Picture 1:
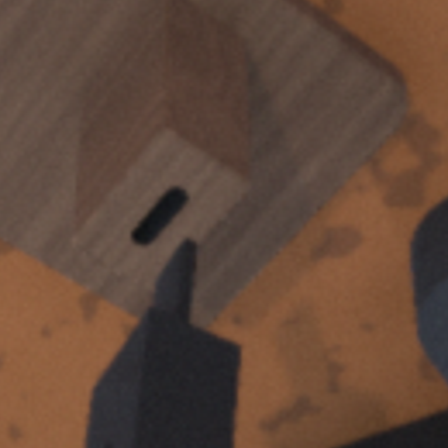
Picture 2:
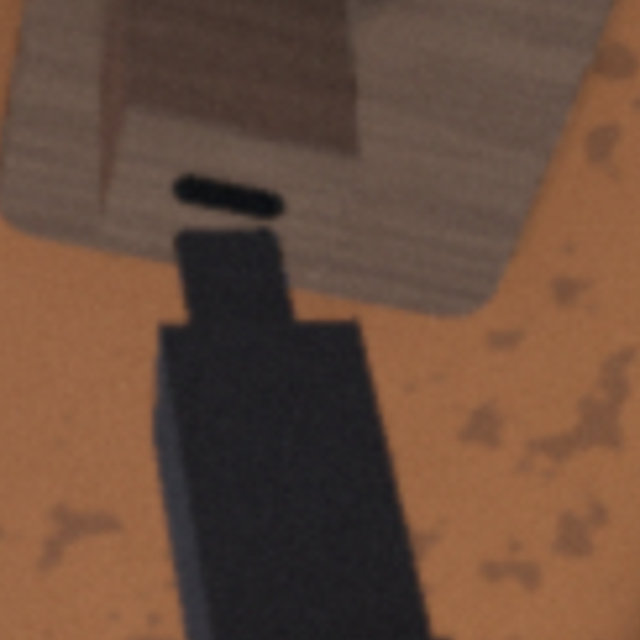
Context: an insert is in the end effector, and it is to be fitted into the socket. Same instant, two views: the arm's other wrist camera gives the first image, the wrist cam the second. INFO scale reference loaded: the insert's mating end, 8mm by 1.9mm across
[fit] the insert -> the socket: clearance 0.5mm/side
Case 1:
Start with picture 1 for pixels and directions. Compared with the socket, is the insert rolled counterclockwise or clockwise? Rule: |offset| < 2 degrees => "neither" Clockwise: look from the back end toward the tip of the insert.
counterclockwise
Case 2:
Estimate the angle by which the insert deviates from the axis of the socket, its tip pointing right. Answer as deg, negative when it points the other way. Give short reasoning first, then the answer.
Tip at (176, 262)
20 mm back along its center line: (161, 405)
If it were straight, that would be at (174, 392)
The difference has a component of 13.1 px left
At about 9.71 px/mm, that's 13.1 / 9.71 = 1.3 mm
Its back end leans asin(1.3 / 20) = 4° that way, so its tip points right
So: 4
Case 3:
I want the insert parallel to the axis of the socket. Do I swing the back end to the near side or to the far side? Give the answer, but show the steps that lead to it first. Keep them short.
If it were straight, the insert would be seen about 39° from end-on
It's seen about 44° from end-on
Its back end leans 44 - 39 = 5° to the far side, so its tip points to the near side
So: near side
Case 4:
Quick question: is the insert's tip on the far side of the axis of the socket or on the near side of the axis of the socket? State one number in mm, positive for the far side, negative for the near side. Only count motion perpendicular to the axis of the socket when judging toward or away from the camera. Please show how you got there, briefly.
Picture 1: tip at (176, 262), socket at (159, 217)
Picture 2: tip at (225, 237), socket at (228, 197)
Let g be the gap along the axis, d the offset away from picture 1's camera, and s the offset to the right in picture 1
s ≈ 2.0 mm
In picture 1 it looks 4.6 mm out along the axis: 0.6 g + 0.8 d - 0.01 s = 4.6
In picture 2 it looks 2.8 mm out along the axis: 0.61 g - 0.28 d - 0.74 s = 2.8
Solving: g = 7.2 mm, d = 0.4 mm
So: 0.4
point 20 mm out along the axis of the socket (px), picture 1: (156, 340)
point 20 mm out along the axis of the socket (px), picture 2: (234, 377)
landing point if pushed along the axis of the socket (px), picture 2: (223, 175)
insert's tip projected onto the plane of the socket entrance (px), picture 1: (177, 220)
